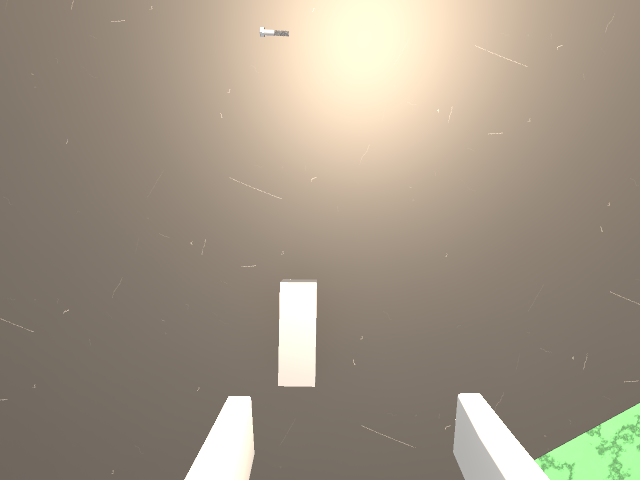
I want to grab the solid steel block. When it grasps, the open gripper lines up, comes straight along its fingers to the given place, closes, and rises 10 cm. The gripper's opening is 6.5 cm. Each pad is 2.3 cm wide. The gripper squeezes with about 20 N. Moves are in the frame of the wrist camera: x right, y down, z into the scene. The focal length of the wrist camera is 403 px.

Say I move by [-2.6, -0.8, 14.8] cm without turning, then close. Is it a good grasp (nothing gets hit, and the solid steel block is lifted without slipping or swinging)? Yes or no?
Yes
